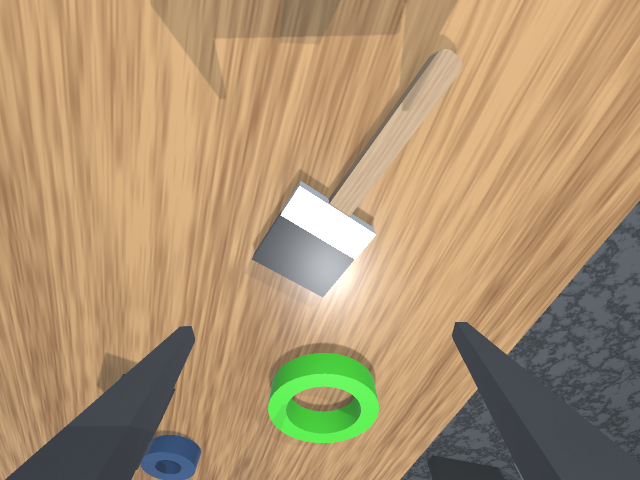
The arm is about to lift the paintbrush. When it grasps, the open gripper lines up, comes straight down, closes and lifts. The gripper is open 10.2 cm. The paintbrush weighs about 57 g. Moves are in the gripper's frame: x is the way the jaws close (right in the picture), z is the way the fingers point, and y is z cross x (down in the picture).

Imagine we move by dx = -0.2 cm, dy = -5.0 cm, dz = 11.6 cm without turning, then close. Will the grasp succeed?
No.
